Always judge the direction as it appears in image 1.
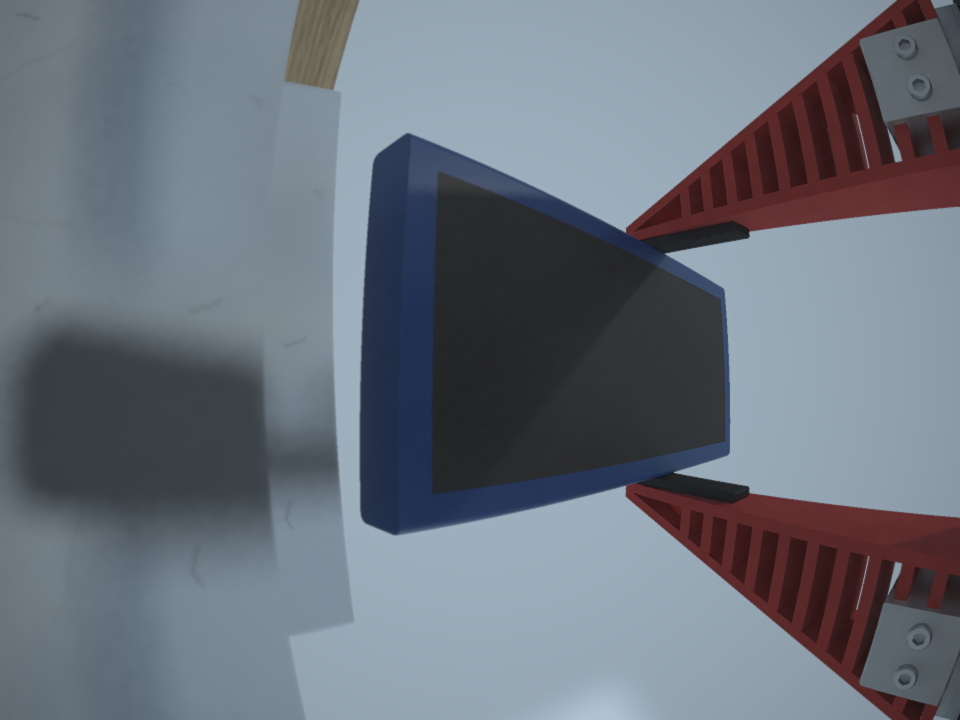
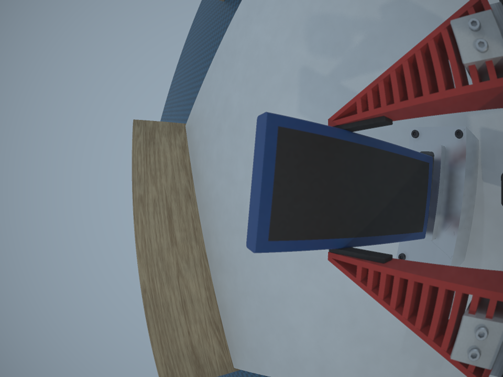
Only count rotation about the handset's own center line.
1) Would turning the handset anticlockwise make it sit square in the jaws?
No
